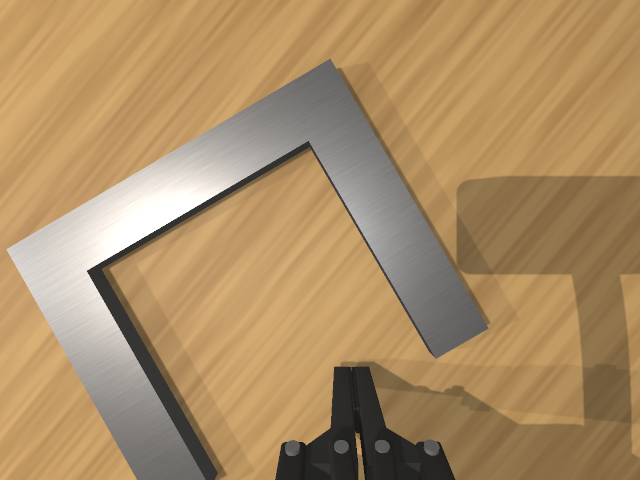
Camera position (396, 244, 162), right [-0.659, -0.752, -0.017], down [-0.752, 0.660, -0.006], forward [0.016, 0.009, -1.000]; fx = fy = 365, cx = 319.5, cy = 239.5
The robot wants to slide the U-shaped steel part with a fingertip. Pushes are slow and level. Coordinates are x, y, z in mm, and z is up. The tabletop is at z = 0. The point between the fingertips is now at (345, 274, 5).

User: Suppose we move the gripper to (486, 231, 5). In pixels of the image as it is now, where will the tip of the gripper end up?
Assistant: (212, 65)

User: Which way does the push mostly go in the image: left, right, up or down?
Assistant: up

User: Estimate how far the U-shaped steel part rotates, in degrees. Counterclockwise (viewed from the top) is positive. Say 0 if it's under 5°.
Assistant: 17
